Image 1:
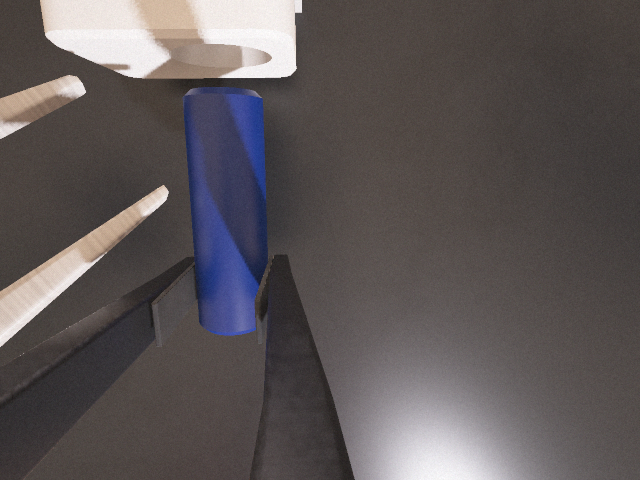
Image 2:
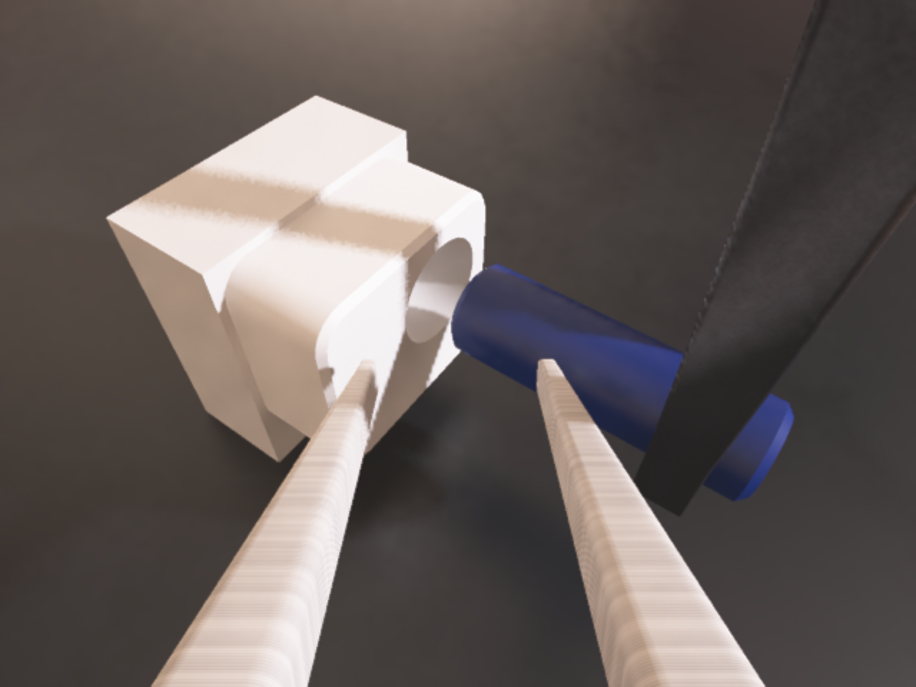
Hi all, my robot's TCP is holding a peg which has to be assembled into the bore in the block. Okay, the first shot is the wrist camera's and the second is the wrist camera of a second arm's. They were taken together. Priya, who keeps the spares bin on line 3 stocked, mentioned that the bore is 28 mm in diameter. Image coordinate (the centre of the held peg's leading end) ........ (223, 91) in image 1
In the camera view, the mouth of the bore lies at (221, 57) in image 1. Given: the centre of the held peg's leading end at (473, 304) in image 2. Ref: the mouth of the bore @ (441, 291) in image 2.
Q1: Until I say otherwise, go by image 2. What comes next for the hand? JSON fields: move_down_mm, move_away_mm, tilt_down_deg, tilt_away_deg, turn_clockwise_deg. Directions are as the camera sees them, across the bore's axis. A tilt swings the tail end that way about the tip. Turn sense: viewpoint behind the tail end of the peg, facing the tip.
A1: {"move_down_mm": 0.7, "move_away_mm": 0.8, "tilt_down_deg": -1, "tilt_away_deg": 0, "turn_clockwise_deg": 0}
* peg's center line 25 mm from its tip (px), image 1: (227, 180)
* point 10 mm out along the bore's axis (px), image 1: (224, 94)
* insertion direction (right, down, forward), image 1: [-0.01, -0.98, -0.21]
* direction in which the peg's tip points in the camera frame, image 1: [0.00, -0.98, -0.22]
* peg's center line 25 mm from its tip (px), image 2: (566, 352)
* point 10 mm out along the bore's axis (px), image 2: (475, 308)
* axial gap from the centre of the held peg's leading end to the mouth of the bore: 9 mm
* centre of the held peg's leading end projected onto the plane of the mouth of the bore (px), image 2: (441, 288)
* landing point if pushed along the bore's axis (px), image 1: (221, 56)
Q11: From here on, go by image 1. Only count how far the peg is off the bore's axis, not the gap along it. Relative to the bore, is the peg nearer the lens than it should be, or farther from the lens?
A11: Nearer
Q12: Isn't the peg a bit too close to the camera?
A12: Yes
